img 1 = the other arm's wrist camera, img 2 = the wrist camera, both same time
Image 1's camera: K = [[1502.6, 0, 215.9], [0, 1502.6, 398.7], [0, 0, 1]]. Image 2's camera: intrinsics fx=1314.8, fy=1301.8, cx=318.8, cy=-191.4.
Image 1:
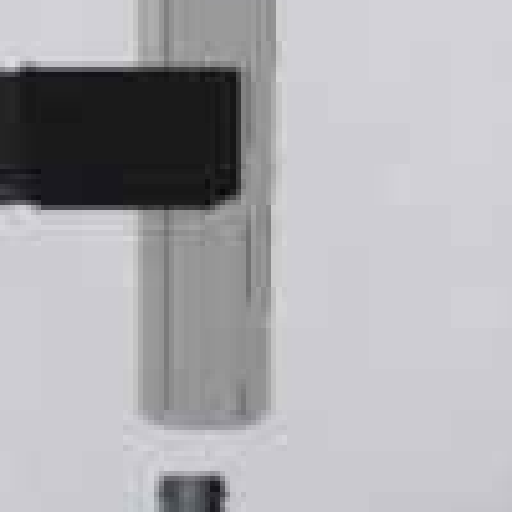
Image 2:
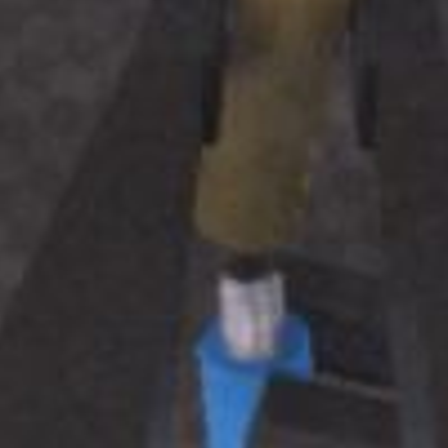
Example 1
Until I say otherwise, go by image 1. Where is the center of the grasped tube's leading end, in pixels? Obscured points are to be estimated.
(204, 413)

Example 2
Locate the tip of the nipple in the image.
(191, 473)

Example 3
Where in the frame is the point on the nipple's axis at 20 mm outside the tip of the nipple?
(189, 306)

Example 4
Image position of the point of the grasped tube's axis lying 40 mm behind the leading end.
(207, 71)

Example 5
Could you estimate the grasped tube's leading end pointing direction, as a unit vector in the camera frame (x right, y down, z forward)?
[-0.01, 0.97, 0.26]

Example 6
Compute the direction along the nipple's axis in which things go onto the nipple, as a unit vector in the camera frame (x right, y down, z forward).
[0.01, 1.00, 0.00]

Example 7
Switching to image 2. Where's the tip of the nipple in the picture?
(248, 267)

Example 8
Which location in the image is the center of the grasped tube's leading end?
(244, 218)

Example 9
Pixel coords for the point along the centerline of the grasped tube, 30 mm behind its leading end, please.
(287, 34)

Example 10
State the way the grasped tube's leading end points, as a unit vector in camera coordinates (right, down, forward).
[-0.21, 0.93, 0.30]

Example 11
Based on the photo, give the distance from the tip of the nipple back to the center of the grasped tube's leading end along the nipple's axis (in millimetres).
7.1 mm

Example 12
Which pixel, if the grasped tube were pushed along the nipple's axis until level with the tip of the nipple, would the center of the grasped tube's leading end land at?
(247, 260)

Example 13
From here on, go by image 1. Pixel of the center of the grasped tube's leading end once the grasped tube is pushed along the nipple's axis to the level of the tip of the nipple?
(204, 473)

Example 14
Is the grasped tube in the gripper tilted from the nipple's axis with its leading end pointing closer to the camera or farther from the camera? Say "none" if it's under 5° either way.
Farther

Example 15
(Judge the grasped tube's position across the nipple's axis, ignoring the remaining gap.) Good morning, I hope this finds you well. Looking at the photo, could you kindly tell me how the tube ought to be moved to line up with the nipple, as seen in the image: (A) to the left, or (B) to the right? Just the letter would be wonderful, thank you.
A

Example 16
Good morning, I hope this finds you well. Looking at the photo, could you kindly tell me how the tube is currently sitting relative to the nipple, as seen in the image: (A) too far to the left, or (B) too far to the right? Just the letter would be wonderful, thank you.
B

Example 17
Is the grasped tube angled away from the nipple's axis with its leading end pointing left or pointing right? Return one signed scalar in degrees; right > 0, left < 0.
-1
